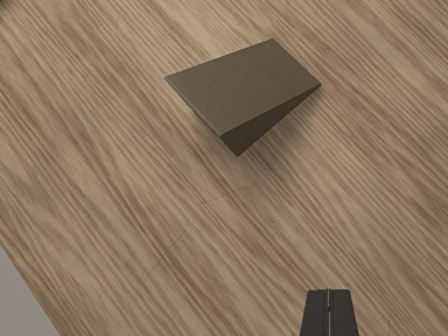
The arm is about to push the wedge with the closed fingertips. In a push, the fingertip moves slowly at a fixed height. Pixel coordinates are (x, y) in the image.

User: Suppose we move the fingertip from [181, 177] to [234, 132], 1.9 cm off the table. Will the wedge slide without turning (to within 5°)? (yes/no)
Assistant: no
